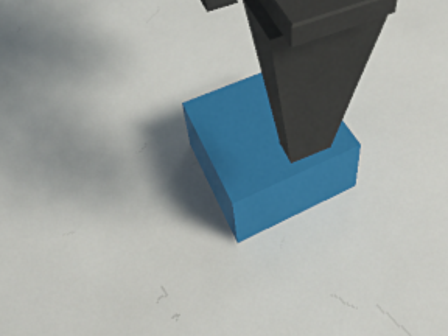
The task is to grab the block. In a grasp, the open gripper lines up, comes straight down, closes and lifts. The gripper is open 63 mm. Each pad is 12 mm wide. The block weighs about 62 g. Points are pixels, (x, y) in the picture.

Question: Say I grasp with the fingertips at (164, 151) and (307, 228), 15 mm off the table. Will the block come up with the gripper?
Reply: No.
